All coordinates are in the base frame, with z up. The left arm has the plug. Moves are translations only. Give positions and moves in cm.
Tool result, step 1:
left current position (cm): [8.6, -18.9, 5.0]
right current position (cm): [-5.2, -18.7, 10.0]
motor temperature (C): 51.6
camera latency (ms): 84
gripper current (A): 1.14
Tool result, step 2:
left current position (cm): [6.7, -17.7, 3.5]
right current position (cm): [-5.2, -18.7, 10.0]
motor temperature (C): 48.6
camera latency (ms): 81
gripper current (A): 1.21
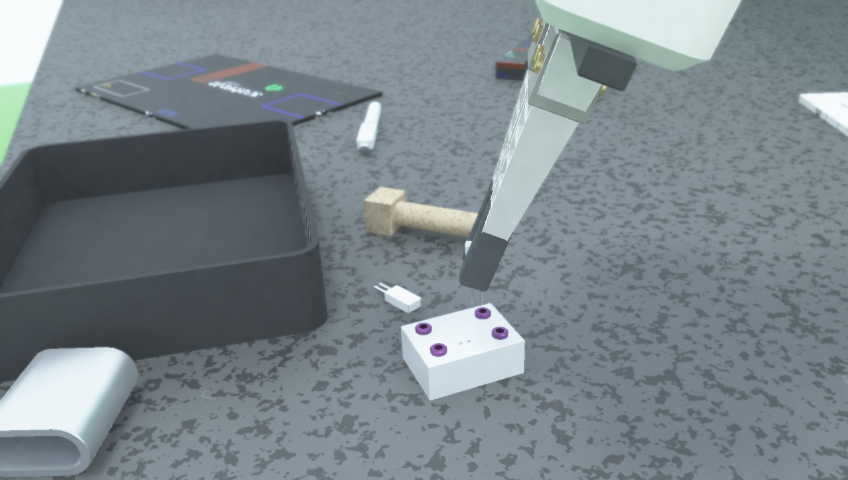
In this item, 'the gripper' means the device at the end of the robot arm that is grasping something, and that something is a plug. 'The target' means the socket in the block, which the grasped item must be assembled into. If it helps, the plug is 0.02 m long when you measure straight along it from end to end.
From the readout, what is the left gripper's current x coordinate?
6.7 cm
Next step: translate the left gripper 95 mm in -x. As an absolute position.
[-2.8, -17.7, 3.5]
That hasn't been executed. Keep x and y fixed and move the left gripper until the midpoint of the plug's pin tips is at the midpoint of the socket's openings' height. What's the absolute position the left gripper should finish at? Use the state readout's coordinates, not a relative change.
[6.7, -17.7, 2.4]
